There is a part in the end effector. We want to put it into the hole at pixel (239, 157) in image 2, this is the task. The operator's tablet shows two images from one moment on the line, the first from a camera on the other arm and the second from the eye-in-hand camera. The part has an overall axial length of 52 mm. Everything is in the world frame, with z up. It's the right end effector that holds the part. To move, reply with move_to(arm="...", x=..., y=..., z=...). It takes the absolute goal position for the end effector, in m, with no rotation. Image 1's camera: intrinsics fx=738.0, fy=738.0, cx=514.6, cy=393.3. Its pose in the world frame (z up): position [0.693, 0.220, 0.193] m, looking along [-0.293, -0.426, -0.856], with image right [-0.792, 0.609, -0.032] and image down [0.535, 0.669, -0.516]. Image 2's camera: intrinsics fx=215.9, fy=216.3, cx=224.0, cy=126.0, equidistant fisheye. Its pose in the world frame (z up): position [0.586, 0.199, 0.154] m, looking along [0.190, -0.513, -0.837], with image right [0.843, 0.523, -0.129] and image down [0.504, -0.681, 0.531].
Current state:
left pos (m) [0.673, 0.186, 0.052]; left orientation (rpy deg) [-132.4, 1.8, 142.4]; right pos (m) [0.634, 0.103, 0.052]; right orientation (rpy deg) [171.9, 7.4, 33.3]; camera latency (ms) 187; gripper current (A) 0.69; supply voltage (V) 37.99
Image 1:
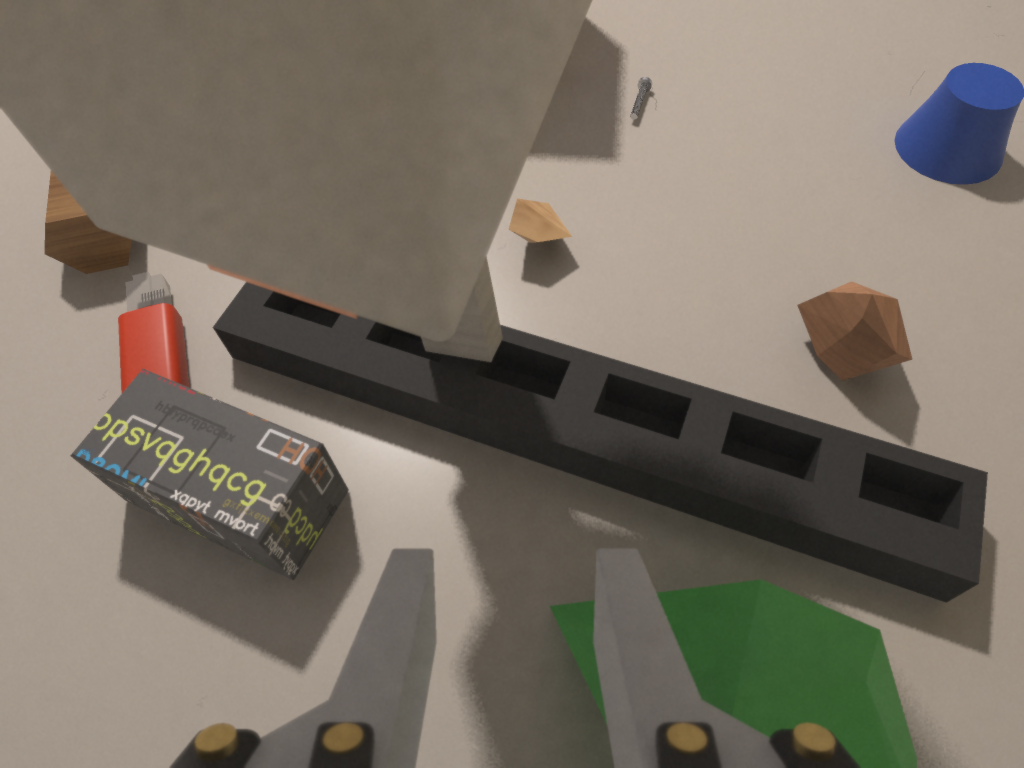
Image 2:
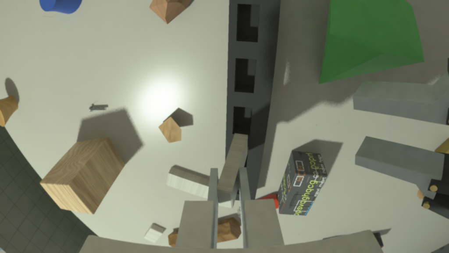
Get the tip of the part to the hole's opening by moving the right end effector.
move_to(arm="right", x=0.642, y=0.087, z=0.049)
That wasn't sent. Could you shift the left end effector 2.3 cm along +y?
move_to(arm="left", x=0.673, y=0.209, z=0.052)
